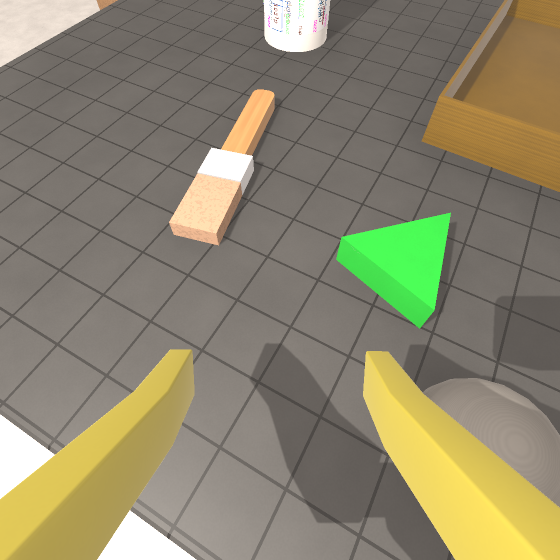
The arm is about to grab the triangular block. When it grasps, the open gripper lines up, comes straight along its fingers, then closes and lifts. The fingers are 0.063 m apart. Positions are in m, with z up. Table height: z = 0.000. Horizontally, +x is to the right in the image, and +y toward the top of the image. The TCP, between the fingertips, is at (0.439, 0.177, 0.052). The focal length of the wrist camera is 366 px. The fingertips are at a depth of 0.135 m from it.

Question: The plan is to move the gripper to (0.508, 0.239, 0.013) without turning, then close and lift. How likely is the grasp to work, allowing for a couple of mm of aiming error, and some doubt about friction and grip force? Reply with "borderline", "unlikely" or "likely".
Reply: borderline
